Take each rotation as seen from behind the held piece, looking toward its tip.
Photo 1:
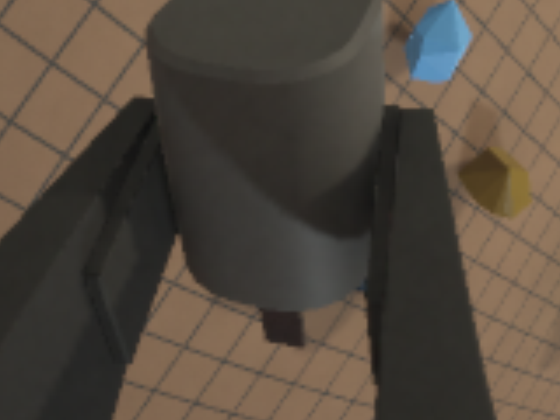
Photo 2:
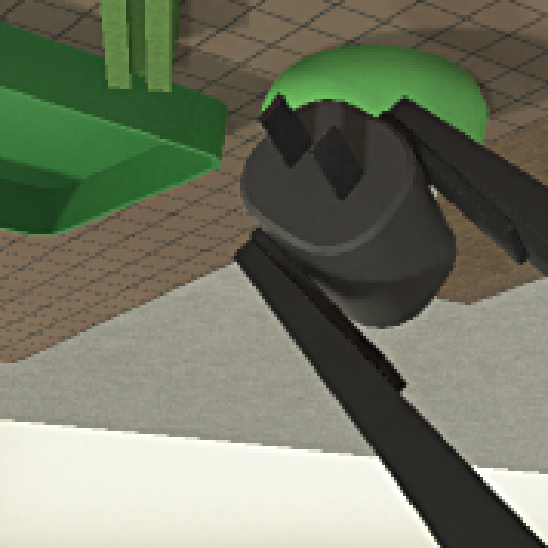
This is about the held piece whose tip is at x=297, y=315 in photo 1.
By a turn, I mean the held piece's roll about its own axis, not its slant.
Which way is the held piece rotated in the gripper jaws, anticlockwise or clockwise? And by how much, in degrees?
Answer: Clockwise, 9.5°
